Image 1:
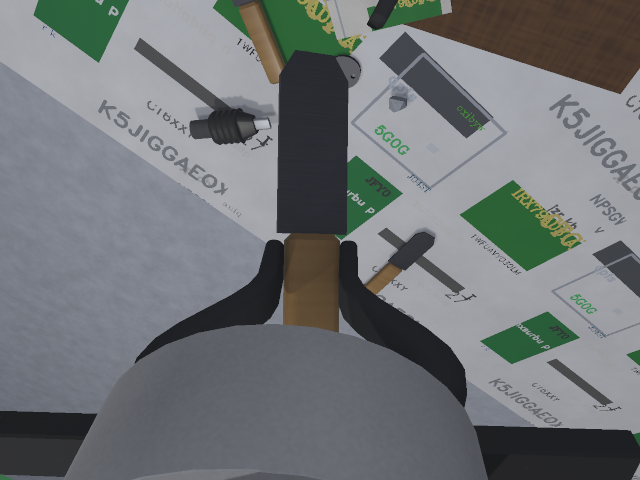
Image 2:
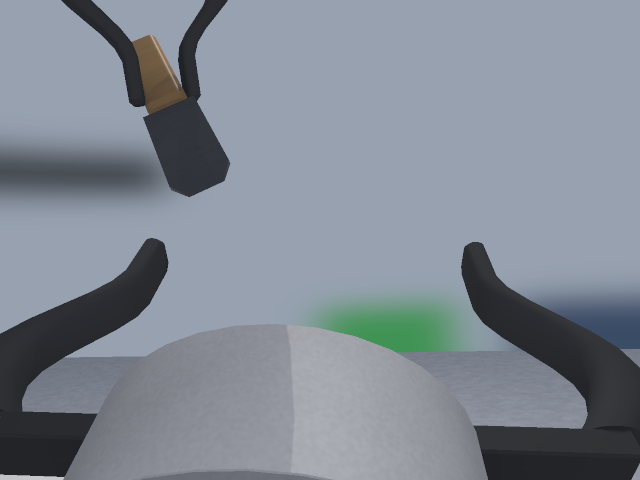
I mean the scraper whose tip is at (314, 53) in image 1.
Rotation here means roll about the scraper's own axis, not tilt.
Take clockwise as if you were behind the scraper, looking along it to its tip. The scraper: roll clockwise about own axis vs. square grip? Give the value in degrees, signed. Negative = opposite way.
22
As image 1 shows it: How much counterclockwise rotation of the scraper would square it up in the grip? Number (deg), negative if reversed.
22
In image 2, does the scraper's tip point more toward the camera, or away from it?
Toward
